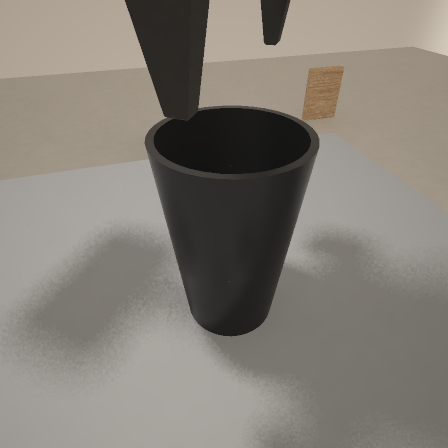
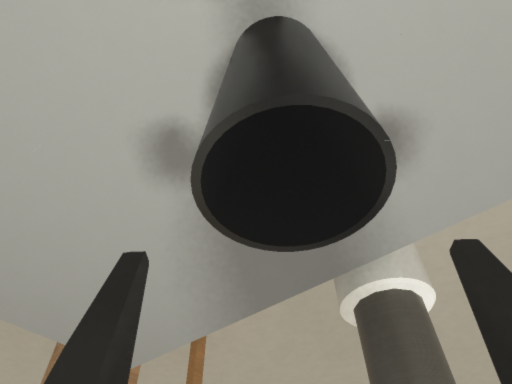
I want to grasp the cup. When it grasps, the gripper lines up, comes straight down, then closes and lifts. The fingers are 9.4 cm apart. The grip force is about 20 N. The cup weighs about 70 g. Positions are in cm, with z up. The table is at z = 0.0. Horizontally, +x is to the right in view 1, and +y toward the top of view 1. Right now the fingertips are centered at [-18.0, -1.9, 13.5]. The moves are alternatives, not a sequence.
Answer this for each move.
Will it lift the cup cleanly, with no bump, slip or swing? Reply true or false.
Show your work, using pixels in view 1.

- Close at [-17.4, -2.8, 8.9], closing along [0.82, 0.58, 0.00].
Open fingertips: [154, 227] and [326, 158]
Their height above the table: 8.9 cm
Way in: clear.
The fingers overlap it by 2.0 cm from their tips.
Width at the pads: 6.8 cm
Once gripped, the pads press on it about 5° from head-on.
Weight: about 70 g
Center of mass: [230, 236], 1.4 cm horizontally from the middle of where it's gripped
The pads can hold that.
Answer: true

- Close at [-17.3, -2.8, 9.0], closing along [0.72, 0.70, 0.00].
Open fingertips: [166, 235] and [316, 151]
Their height above the table: 9.0 cm
Way in: clear.
The fingers overlap it by 1.9 cm from their tips.
Width at the pads: 6.9 cm
Once gripped, the pads press on it about 20° from head-on.
Weight: about 70 g
Center of mass: [230, 236], 1.4 cm horizontally from the middle of where it's gripped
The pads can hold that.
Answer: true

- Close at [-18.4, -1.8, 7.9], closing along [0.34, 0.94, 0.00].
Open fingertips: [189, 260] and [256, 152]
Their height above the table: 7.9 cm
Way in: clear.
The fingers overlap it by 3.0 cm from their tips.
Width at the pads: 7.1 cm
Once gripped, the pads press on it head-on.
Weight: about 70 g
Center of mass: [230, 236], 0.4 cm horizontally from the middle of where it's gripped
The pads can hold that.
Answer: true

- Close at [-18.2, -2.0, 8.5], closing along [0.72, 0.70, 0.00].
Open fingertips: [147, 233] and [294, 154]
Their height above the table: 8.5 cm
Way in: clear.
The fingers overlap it by 2.4 cm from their tips.
Width at the pads: 7.0 cm
Once gripped, the pads press on it head-on.
Weight: about 70 g
Center of mass: [230, 236], 0.3 cm horizontally from the middle of where it's gripped
The pads can hold that.
Answer: true

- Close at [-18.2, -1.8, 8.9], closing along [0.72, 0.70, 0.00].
Open fingertips: [146, 220] and [295, 144]
Their height above the table: 8.9 cm
Way in: clear.
The fingers overlap it by 2.0 cm from their tips.
Width at the pads: 7.0 cm
Once gripped, the pads press on it head-on.
Weight: about 70 g
Center of mass: [230, 236], 0.2 cm horizontally from the middle of where it's gripped
The pads can hold that.
Answer: true
